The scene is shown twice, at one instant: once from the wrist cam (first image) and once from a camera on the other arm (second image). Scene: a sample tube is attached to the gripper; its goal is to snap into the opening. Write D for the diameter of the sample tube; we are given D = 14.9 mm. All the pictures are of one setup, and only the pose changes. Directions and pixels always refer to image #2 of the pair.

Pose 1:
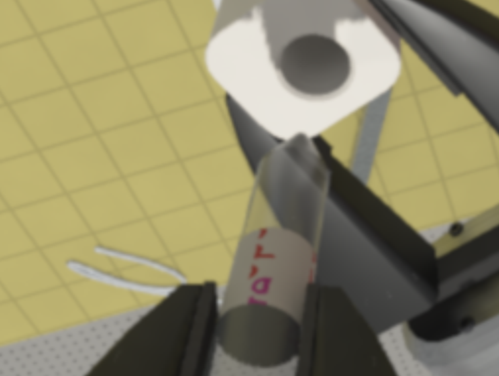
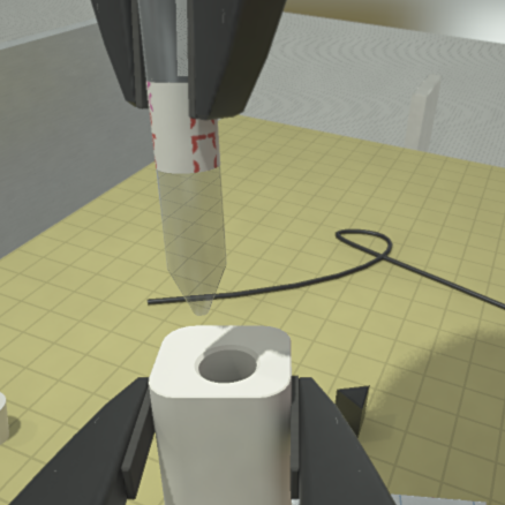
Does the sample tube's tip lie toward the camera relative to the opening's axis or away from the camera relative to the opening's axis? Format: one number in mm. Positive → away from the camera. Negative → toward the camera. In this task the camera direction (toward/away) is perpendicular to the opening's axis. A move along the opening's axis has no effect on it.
-3.0

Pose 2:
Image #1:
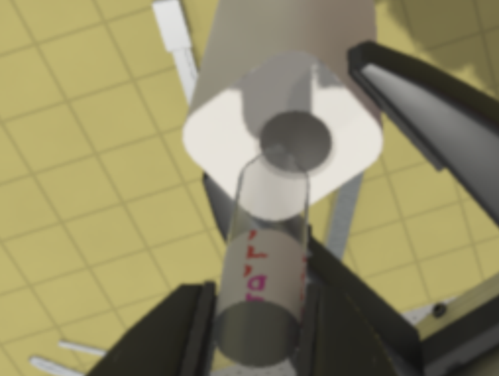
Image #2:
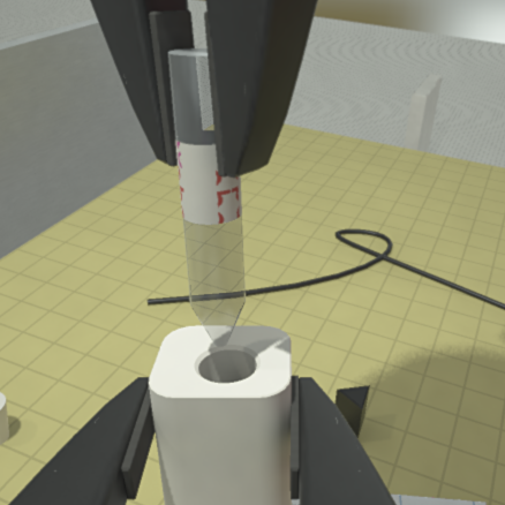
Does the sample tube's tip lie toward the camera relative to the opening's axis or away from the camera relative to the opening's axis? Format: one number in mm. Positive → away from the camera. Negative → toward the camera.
3.6
